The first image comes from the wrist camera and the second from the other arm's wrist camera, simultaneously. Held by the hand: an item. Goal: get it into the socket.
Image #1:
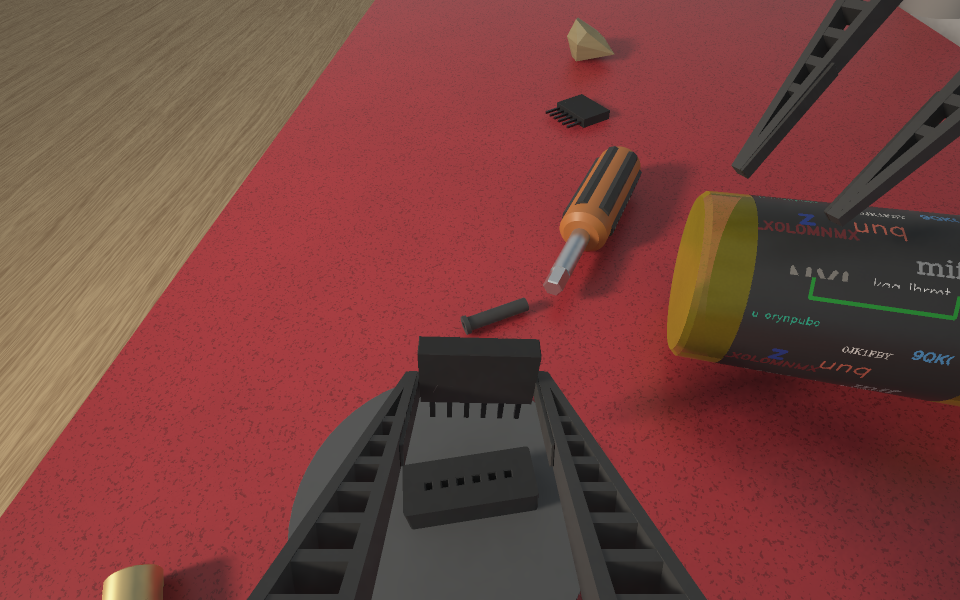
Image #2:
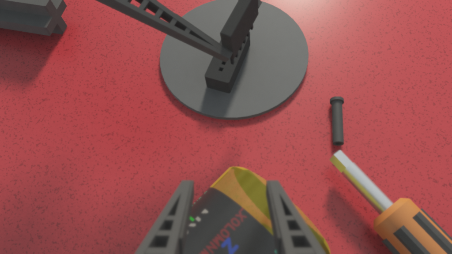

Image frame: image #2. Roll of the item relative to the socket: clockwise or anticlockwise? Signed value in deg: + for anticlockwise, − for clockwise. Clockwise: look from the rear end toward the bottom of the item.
-7.0
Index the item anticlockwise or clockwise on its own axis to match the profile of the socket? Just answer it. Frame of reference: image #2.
Anticlockwise
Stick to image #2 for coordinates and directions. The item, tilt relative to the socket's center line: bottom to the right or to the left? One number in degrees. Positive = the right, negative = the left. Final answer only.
1.4
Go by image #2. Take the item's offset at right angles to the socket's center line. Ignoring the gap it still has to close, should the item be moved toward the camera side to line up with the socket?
No
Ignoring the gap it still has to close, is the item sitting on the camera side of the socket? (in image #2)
Yes
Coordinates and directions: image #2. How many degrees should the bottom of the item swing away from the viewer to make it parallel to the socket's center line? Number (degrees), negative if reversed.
-7.0
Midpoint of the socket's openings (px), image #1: (468, 479)
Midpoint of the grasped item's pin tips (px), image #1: (474, 415)
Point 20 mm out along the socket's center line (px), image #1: (462, 451)
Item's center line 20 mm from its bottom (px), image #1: (477, 376)
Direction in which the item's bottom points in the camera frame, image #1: [-0.04, 0.70, 0.71]
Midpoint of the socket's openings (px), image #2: (227, 53)
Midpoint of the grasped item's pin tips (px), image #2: (242, 45)
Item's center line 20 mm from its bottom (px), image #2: (240, 25)
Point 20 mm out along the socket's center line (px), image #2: (225, 32)
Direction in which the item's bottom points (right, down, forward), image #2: [0.07, 0.33, 0.94]
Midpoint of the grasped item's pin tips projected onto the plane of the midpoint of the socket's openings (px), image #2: (243, 64)
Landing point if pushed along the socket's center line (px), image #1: (478, 442)
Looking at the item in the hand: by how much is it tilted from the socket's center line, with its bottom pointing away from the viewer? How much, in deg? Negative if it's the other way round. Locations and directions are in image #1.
-1.1
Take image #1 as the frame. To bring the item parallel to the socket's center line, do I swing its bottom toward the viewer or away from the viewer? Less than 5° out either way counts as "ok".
ok
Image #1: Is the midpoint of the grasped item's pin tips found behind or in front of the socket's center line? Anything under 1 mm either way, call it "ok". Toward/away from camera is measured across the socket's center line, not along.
Behind
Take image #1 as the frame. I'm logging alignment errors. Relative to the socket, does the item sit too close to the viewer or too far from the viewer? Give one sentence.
It sits too far from the viewer.
